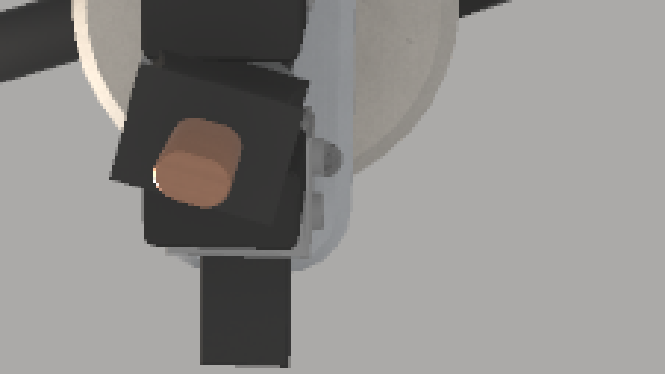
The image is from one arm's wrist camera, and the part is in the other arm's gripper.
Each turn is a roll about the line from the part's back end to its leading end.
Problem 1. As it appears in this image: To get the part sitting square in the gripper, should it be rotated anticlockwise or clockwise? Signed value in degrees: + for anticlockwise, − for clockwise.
15.3

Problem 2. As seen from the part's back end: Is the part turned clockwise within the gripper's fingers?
No
